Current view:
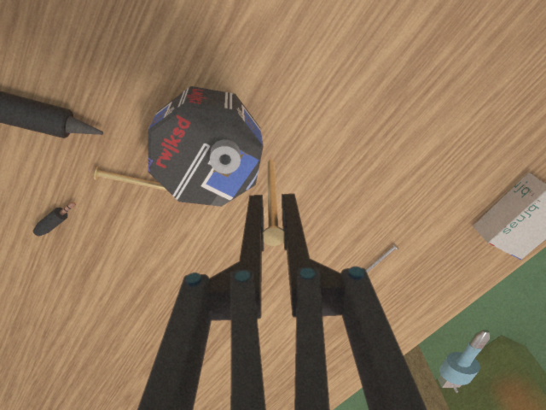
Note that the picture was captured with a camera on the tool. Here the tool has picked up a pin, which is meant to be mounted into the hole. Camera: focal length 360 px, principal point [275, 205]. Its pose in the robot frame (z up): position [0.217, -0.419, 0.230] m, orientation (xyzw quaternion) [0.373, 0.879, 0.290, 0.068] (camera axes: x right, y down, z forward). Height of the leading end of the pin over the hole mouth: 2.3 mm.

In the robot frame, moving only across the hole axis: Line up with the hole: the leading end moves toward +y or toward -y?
-y

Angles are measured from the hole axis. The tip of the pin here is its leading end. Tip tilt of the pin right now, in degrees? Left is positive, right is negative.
-4°

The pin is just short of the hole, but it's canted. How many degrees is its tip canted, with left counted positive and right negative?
-4°

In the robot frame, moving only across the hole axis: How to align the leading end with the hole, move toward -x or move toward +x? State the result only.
+x

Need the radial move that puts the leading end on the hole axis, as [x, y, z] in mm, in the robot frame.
[19.4, -17.8, 0.0]

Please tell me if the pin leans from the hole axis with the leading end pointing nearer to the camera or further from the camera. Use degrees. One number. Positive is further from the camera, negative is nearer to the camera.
2

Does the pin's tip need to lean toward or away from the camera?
It needs to lean toward the camera.

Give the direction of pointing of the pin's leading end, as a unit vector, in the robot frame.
[-0.02, 0.07, -1.00]

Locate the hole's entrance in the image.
[225, 160]

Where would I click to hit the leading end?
[270, 158]

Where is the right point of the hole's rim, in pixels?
[231, 159]

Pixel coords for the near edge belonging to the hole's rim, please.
[224, 155]

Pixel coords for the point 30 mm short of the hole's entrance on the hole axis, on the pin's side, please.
[224, 187]

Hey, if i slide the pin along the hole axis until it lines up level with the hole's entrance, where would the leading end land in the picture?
[270, 157]

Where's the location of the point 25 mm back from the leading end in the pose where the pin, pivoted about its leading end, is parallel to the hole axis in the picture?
[274, 180]

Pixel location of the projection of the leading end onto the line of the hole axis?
[225, 162]
